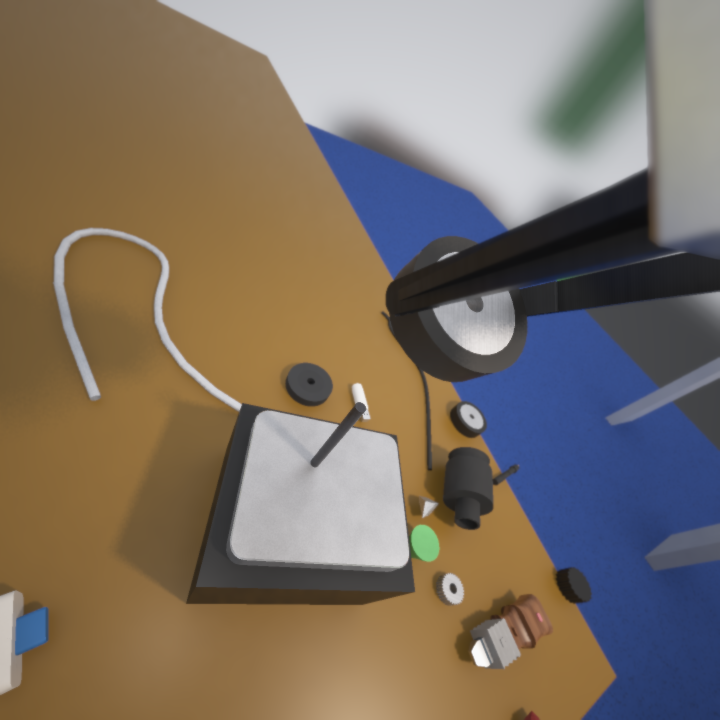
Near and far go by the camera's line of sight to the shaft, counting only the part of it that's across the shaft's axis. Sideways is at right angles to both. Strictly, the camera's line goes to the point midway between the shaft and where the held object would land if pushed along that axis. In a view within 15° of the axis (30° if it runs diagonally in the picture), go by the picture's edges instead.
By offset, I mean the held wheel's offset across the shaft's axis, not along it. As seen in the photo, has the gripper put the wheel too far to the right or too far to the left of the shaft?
It has put it too far to the right.

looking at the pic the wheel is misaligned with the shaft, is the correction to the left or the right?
to the left

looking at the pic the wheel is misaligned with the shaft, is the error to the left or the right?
to the right

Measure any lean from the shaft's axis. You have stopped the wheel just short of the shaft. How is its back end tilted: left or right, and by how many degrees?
Right, 14°

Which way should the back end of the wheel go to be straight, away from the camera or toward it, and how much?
Away from the camera, 19 degrees.

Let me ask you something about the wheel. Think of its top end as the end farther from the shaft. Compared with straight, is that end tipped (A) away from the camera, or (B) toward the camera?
B

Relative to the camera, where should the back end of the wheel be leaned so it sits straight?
Away from the camera
